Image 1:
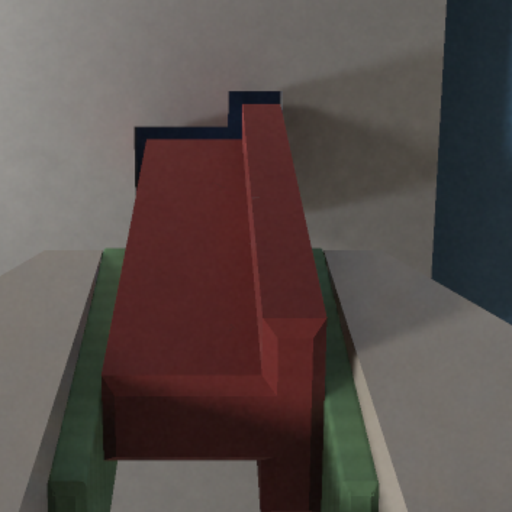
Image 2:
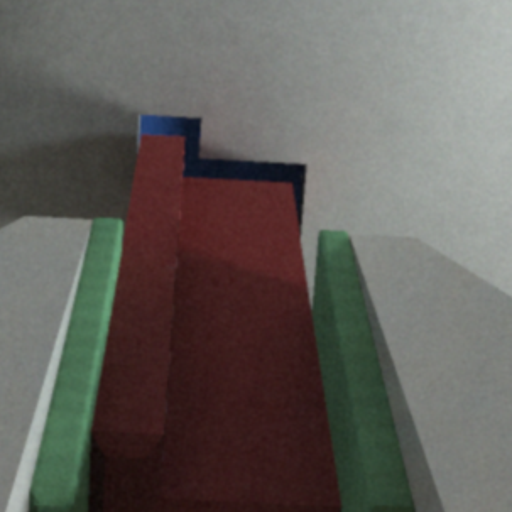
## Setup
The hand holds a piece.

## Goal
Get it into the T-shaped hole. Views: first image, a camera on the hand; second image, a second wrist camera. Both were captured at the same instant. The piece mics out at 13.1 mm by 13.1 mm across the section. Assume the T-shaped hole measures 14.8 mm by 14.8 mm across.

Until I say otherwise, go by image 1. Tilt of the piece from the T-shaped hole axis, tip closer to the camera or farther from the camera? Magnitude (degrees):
0 deg
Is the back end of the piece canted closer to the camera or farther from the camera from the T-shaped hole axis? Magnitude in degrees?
0 deg
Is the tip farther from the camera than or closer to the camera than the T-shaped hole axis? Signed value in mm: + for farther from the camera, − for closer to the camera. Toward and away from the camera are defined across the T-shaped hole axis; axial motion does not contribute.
-0.2
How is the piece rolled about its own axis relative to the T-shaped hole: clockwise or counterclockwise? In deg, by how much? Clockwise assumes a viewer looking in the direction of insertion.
0 deg
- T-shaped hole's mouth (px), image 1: (208, 161)
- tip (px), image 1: (213, 164)
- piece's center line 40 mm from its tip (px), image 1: (213, 385)
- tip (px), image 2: (213, 205)
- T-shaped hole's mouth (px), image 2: (219, 198)
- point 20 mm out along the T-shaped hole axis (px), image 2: (220, 311)
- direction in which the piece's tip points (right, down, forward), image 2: [0.00, -0.24, 0.97]
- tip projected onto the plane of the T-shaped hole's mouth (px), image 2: (213, 200)
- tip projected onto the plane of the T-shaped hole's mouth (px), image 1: (213, 160)
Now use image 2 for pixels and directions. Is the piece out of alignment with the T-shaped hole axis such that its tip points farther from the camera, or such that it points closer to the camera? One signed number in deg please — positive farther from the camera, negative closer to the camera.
0
